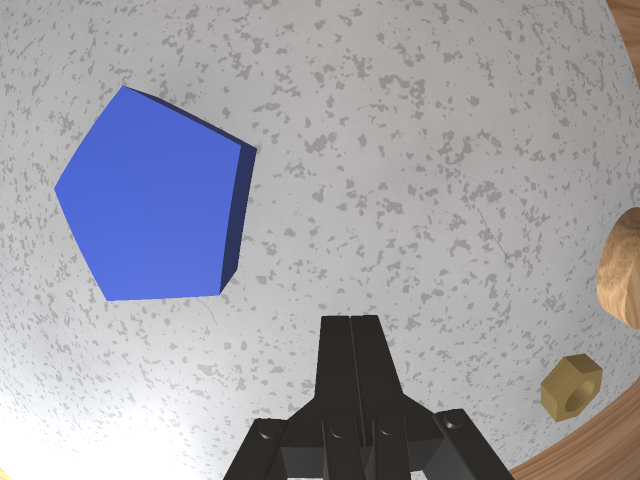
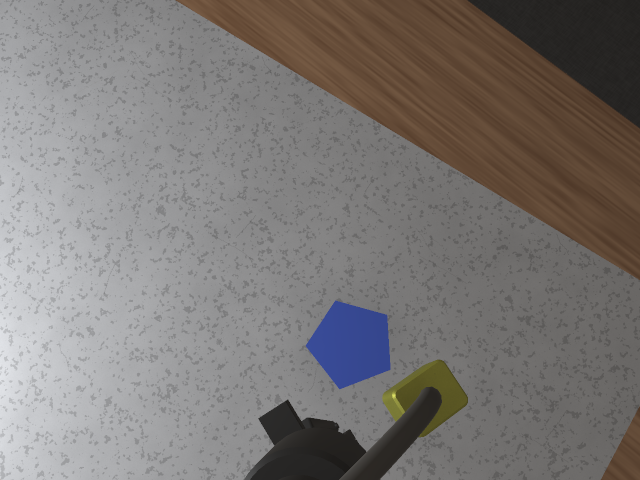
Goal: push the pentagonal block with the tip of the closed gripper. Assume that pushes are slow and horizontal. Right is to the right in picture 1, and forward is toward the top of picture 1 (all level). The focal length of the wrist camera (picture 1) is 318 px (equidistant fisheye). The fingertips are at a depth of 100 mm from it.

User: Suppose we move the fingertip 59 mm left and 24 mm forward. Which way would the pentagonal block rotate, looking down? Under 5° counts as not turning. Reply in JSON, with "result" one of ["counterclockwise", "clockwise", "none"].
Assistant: {"result": "clockwise"}

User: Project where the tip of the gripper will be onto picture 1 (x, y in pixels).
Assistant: (164, 268)

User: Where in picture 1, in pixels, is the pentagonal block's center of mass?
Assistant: (153, 200)
